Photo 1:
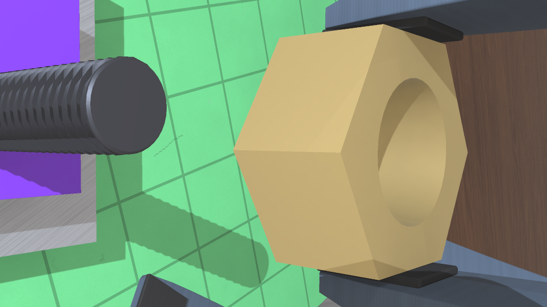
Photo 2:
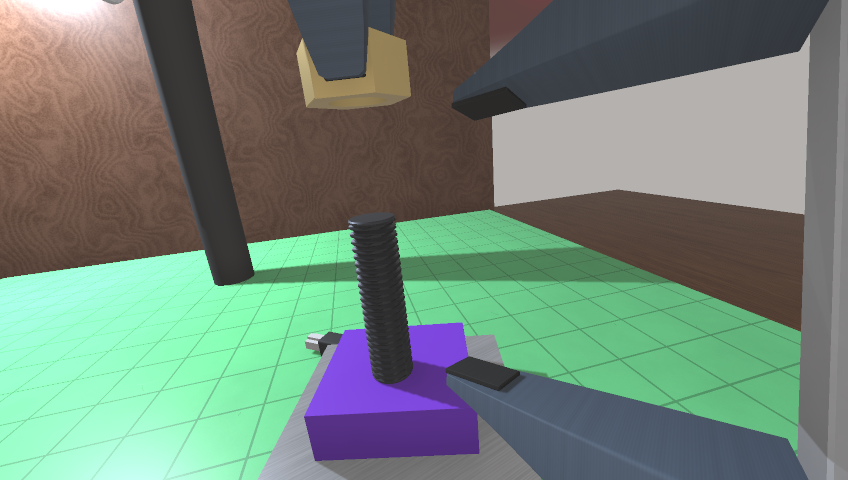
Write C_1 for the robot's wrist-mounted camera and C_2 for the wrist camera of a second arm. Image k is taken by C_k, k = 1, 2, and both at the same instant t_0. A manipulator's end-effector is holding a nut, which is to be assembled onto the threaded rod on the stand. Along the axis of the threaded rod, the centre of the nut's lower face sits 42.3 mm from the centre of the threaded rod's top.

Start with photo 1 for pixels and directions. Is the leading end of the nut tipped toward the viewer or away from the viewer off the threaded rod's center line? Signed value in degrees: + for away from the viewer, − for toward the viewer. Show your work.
If it were straight, the nut would be seen about 54° from end-on
It's seen about 54° from end-on
Its back end leans 54 - 54 = 0°
So: 0
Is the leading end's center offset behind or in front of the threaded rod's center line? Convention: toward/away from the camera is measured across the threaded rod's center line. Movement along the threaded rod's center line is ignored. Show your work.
Photo 1: leading end at (314, 150), threaded rod at (130, 105)
Photo 2: leading end at (358, 102), threaded rod at (371, 217)
Let g be the gap along the axis, d the offset away from photo 1's camera, and s the offset downward in photo 1
s ≈ 8.1 mm
In photo 1 it looks 27.1 mm out along the axis: 0.6 g + 0.8 d - 0.04 s = 27.1
In photo 2 it looks 39.8 mm out along the axis: 0.98 g - 0.04 d - 0.19 s = 39.8
Solving: g = 42.3 mm, d = 2.6 mm
So: Behind
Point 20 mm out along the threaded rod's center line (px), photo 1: (201, 102)
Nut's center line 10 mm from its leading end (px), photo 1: (370, 151)
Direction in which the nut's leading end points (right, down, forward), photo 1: [-0.77, -0.02, 0.64]
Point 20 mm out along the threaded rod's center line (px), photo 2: (364, 167)
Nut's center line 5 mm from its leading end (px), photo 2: (355, 86)
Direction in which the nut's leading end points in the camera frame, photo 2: [0.09, 0.95, 0.28]
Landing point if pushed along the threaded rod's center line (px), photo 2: (374, 221)
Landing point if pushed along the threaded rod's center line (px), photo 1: (141, 146)
